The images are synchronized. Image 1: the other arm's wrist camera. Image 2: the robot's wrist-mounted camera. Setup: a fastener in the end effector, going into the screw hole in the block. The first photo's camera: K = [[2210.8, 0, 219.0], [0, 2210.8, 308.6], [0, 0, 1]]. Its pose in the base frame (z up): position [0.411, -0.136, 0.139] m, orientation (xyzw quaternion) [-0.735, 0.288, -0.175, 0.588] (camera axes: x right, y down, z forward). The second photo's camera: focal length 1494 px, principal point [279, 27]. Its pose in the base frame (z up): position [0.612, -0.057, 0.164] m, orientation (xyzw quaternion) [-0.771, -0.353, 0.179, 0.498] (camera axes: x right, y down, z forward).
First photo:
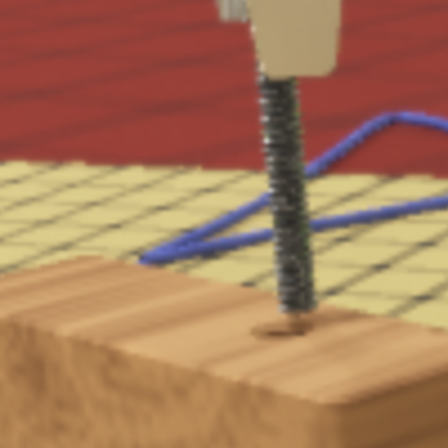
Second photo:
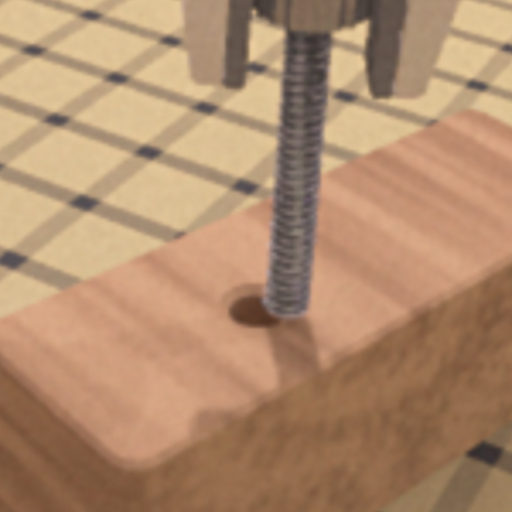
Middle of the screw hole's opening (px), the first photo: [282, 329]
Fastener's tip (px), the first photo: [298, 309]
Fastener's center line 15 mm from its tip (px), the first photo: [284, 155]
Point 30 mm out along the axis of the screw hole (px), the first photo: [257, 10]
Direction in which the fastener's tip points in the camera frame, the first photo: [0.10, 0.96, 0.26]
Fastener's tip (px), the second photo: [286, 306]
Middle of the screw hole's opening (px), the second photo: [256, 305]
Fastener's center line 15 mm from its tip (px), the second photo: [299, 154]
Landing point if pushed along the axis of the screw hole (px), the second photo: [285, 317]
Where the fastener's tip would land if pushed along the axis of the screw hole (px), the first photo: [299, 321]
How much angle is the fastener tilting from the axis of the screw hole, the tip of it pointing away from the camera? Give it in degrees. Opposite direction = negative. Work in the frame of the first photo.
1
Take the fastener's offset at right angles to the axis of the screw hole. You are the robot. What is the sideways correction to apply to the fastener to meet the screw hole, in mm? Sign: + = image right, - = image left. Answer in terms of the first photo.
-1.7 mm
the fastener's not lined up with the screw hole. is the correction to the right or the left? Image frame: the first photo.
to the left
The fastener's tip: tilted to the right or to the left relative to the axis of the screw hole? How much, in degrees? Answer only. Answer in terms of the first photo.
1° right
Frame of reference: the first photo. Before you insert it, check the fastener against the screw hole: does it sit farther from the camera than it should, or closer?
Farther
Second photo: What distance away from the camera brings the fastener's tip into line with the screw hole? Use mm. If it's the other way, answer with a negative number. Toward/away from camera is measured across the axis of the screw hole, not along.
1.4
